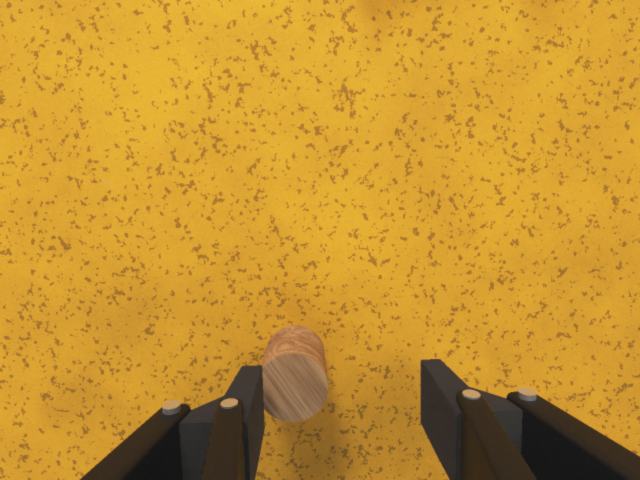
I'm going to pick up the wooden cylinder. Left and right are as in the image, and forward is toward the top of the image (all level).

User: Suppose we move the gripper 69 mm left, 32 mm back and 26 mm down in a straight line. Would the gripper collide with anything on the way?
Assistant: Yes
